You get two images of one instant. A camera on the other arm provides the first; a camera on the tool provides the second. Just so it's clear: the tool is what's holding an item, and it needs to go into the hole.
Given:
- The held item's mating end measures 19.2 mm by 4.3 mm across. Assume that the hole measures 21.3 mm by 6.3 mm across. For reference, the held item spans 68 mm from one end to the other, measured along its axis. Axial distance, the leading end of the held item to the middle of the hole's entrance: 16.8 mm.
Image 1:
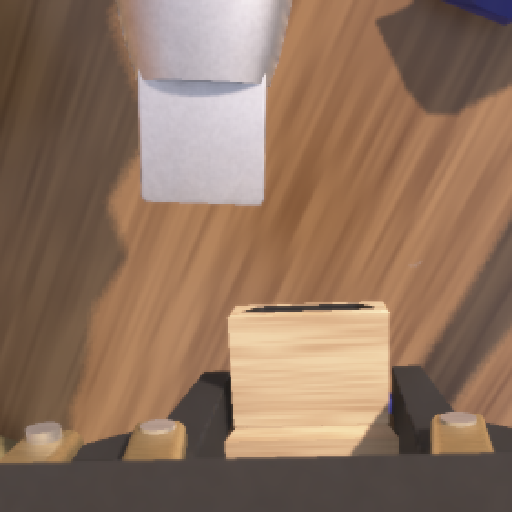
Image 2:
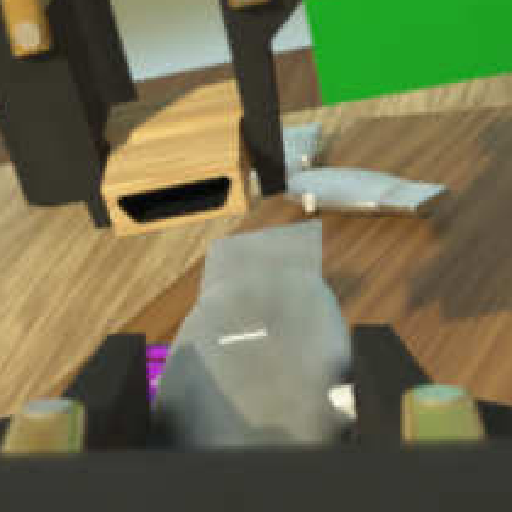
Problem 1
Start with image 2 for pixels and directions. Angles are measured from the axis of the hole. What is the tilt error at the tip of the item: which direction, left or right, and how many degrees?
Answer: Right, 4°

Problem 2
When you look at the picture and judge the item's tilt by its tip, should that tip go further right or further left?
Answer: The tip should go further left.

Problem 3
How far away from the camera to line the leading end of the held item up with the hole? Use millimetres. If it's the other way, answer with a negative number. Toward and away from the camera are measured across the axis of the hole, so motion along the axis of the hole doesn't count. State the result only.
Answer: 2.1

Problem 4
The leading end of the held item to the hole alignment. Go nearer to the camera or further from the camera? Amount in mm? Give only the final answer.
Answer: Further, 2.1 mm

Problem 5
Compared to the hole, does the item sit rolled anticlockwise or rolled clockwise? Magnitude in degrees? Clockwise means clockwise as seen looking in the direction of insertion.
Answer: Anticlockwise, 2°

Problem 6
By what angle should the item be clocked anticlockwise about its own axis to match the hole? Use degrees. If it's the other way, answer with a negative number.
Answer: -2
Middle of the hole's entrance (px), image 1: x=308, y=307
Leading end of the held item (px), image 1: x=204, y=203
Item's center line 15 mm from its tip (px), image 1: x=203, y=100
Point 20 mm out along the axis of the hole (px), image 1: x=304, y=177
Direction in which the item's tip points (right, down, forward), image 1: [-0.03, 0.95, 0.31]
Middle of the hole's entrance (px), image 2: x=176, y=201
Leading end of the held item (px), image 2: x=267, y=239
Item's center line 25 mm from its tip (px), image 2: x=259, y=324
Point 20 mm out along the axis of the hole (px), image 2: x=170, y=256
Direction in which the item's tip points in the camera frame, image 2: [0.07, -0.63, 0.77]
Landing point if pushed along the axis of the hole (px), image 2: x=265, y=194
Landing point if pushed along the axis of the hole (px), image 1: x=211, y=309

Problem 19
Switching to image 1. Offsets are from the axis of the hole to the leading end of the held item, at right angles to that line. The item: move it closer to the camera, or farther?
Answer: Closer
